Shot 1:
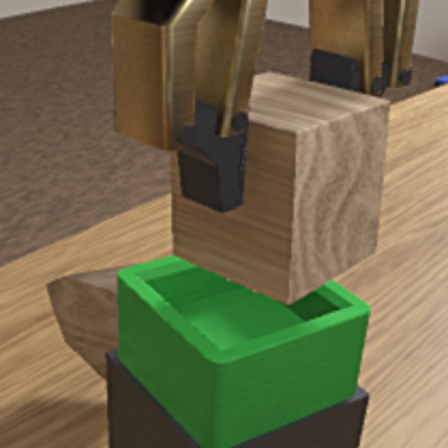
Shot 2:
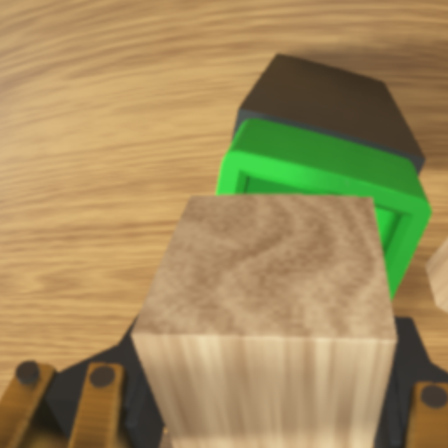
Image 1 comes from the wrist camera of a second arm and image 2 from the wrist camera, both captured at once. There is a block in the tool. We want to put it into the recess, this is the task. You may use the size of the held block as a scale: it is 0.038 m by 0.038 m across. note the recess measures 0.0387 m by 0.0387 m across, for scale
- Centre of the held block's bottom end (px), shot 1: (275, 254)
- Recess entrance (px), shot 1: (242, 288)
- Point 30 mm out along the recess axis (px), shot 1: (249, 185)
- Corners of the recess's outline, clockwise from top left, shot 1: (143, 274), (257, 244), (343, 303), (222, 344)
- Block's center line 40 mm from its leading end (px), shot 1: (281, 106)
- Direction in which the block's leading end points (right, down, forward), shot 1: [0.01, 0.83, 0.55]
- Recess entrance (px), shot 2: (305, 263)
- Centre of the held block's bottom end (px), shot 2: (282, 266)
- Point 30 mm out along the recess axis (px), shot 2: (300, 343)
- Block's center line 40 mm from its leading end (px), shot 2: (268, 407)
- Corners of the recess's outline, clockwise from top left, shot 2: (246, 178), (403, 219), (353, 332), (221, 303)
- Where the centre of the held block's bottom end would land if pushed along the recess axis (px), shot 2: (285, 242)
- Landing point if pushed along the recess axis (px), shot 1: (272, 290)
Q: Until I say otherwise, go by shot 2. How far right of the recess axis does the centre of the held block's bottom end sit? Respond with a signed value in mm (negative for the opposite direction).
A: -5.7
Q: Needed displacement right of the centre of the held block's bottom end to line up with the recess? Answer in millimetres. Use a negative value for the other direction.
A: 5.7
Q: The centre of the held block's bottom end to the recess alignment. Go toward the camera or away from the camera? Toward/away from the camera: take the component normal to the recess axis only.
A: Away
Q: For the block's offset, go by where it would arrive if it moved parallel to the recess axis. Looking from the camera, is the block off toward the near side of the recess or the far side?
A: Near side
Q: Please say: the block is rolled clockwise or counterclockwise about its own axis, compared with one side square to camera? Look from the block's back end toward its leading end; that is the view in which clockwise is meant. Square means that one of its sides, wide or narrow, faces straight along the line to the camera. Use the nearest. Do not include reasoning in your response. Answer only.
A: Counterclockwise
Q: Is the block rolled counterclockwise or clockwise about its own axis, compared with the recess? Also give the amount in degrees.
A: Counterclockwise, 14°
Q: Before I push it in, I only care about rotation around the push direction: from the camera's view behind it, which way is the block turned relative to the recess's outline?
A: Counterclockwise
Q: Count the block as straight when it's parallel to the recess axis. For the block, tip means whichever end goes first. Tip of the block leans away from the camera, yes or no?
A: No
